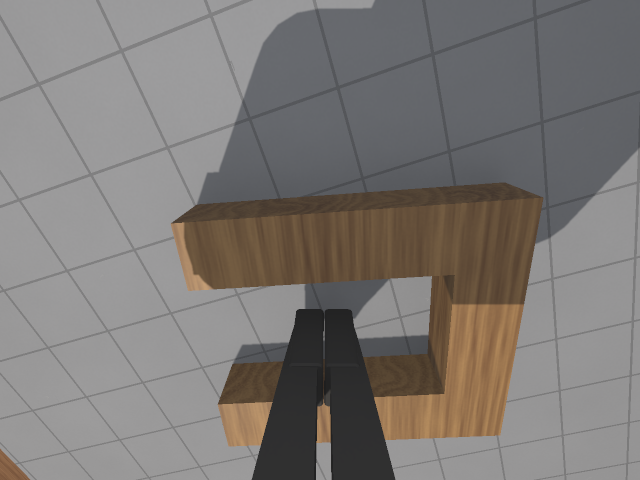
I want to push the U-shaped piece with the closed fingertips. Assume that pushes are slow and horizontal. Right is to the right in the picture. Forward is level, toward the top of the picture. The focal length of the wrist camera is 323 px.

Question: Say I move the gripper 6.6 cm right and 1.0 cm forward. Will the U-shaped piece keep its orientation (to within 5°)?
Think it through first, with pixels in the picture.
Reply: The push goes from [324, 327] to [531, 303].
In the picture, it goes mostly right.
The center of mass is at [376, 324].
The push's line passes through the center of mass.
Pushing right, through the center of mass, slides it with almost no turn.
Answer: Yes

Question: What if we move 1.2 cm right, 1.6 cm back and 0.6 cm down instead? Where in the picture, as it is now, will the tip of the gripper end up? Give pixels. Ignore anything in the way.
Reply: [356, 353]

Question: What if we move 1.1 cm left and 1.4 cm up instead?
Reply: [286, 356]

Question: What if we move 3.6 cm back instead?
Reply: [323, 406]
